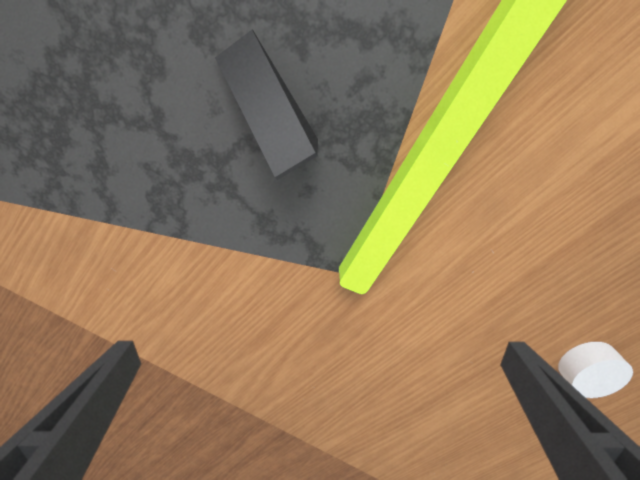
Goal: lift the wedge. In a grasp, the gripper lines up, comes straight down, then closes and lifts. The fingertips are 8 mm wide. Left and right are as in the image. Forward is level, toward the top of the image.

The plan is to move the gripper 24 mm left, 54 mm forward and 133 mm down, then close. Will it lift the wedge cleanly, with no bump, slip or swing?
No.

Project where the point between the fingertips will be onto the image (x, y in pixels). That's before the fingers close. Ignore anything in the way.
(274, 75)

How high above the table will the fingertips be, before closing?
10 mm

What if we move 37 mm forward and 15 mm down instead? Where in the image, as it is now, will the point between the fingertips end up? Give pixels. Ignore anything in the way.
(320, 187)

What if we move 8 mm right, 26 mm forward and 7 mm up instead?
(360, 280)

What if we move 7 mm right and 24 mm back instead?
(345, 414)

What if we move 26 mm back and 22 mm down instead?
(320, 358)

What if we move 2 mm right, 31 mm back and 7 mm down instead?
(328, 406)

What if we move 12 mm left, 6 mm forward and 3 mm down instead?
(270, 325)

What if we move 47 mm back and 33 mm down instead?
(320, 372)
